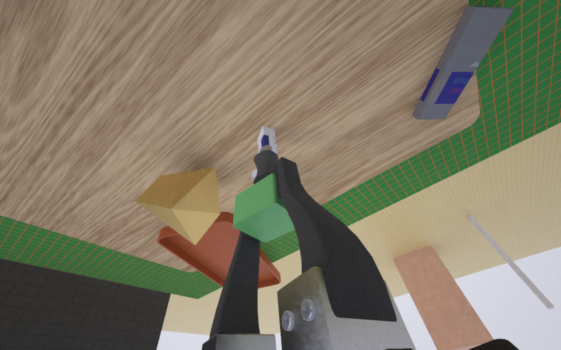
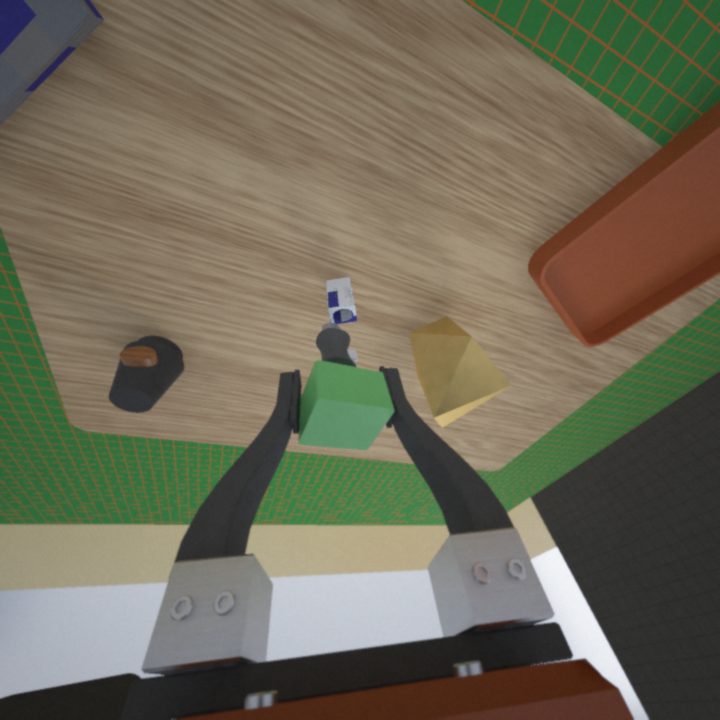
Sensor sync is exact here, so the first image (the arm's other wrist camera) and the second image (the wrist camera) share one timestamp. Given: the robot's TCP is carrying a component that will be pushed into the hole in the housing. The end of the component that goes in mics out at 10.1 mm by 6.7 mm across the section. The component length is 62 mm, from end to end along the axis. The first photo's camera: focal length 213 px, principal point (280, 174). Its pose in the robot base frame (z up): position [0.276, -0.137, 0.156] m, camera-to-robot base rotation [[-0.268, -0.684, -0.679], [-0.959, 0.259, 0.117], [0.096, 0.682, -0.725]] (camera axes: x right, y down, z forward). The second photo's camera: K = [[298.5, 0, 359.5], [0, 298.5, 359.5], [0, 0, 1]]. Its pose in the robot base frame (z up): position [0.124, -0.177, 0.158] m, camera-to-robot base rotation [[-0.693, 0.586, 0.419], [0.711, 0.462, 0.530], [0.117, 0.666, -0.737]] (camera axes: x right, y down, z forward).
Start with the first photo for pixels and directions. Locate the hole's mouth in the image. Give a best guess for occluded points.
(267, 155)
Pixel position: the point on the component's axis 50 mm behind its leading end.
(268, 206)
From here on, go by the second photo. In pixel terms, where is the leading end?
(331, 328)
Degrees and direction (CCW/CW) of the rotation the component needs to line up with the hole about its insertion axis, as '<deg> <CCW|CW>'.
28 CCW
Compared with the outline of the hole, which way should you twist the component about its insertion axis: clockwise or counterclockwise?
Twist it counterclockwise.
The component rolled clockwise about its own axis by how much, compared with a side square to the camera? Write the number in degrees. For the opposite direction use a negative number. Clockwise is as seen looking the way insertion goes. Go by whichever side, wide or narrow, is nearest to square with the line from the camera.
25
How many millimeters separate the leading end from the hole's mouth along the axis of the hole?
3.0 mm
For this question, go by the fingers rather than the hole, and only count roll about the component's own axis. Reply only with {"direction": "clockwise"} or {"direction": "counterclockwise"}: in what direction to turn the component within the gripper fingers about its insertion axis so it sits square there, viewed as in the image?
{"direction": "counterclockwise"}
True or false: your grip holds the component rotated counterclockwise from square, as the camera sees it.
False
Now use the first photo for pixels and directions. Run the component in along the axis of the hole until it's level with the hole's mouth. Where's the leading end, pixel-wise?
(265, 147)
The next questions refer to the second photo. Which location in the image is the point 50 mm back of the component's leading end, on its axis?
(342, 402)
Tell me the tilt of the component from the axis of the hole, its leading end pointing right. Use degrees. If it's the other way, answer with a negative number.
-2
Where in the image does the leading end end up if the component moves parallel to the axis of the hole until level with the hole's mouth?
(331, 324)
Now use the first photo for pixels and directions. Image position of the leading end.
(265, 149)
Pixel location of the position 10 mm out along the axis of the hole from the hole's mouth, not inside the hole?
(268, 164)
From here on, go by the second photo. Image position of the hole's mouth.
(342, 315)
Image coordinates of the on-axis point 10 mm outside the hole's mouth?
(344, 326)
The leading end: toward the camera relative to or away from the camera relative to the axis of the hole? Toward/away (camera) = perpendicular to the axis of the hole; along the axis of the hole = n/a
Away
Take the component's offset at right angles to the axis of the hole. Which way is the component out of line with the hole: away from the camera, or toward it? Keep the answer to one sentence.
It is out of line away from the camera.
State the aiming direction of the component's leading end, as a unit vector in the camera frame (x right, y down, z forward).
[-0.15, -0.66, 0.74]
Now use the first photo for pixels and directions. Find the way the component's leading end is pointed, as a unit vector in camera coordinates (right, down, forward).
[-0.08, -0.71, 0.70]
